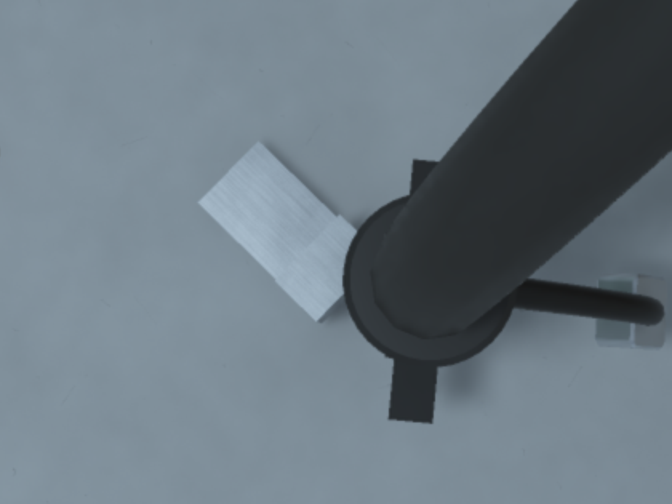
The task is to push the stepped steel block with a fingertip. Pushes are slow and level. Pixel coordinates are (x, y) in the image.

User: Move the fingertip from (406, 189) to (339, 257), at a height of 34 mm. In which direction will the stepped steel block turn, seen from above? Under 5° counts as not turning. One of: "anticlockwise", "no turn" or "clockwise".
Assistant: clockwise
